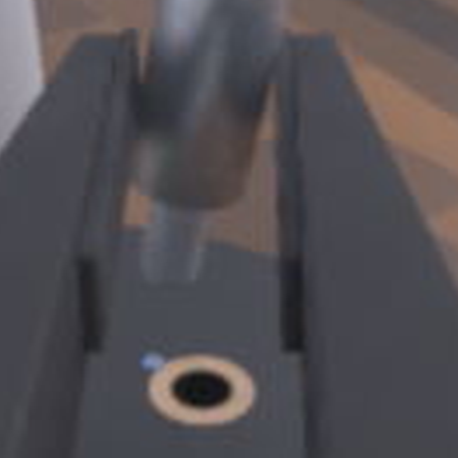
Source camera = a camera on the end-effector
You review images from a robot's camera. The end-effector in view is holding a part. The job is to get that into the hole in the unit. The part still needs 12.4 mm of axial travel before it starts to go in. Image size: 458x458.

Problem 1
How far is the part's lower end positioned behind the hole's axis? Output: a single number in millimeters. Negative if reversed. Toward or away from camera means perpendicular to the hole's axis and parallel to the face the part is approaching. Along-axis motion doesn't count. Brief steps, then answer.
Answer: Tip at (166, 275), hole at (201, 389)
Gap along the axis ≈ 12.4 mm
Pushed straight in, it lands at (161, 380)
Its miss has a component of 7.6 px away from the viewer
Scale that way ≈ 6.57 px/mm
Offset = 7.6 / 6.57 = 1.2 mm
Final answer: +1.2
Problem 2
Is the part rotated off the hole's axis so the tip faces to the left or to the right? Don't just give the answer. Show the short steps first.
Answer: Tip at (166, 275)
20 mm back along its center line: (204, 90)
If it were straight, that would be at (176, 86)
The difference has a component of 28.4 px to the right
At about 11.41 px/mm, that's 28.4 / 11.41 = 2.5 mm
Its top leans asin(2.5 / 20) = 7° that way, so its tip points to the left
Final answer: Left
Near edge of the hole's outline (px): (200, 410)
